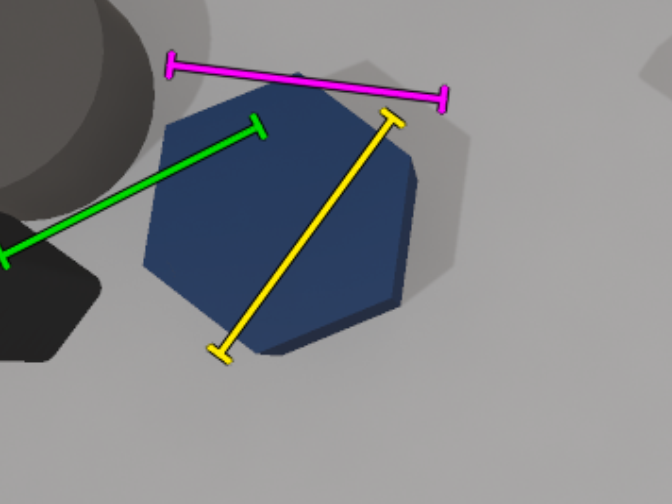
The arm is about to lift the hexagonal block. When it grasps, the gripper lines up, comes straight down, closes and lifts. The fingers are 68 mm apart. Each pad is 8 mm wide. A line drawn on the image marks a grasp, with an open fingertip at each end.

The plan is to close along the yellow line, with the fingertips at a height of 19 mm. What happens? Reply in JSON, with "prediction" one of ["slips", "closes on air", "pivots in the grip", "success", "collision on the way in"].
{"prediction": "success"}
